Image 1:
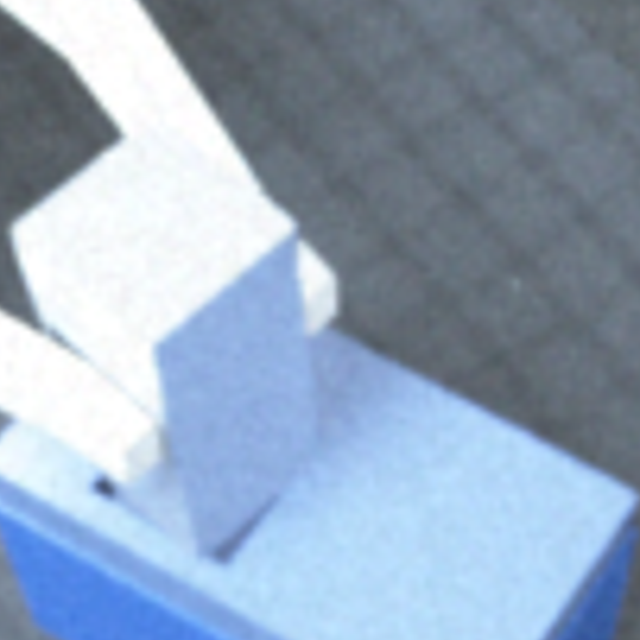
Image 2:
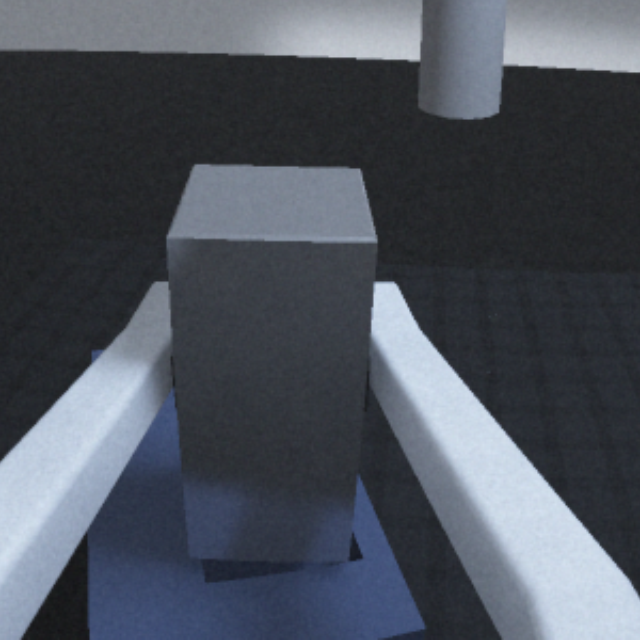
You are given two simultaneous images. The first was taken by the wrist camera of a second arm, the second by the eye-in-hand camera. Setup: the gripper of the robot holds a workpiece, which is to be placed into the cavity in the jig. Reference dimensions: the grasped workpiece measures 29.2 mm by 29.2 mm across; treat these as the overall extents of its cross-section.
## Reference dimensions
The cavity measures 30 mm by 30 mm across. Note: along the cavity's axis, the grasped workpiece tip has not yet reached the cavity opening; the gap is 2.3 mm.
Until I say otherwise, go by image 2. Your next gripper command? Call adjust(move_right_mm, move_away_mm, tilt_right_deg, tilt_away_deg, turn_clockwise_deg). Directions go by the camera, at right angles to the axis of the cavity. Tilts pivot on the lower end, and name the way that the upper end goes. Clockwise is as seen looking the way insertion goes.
adjust(-0.1, -0.3, -1, 0, -12)
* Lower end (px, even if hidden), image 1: x=204, y=461
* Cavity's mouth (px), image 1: x=204, y=466
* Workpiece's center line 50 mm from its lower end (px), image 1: x=169, y=296
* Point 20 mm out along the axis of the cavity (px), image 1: x=193, y=404
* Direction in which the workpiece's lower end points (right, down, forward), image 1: [0.01, 0.39, 0.92]
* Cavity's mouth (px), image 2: x=270, y=517
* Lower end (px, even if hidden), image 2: x=271, y=509
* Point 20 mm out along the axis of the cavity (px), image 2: x=268, y=446
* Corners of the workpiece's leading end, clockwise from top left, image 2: x=207, y=460, x=338, y=464, x=345, y=561, x=193, y=557
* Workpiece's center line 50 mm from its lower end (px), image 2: x=273, y=296
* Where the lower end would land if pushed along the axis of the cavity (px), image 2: x=271, y=516
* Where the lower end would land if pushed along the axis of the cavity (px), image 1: x=205, y=467
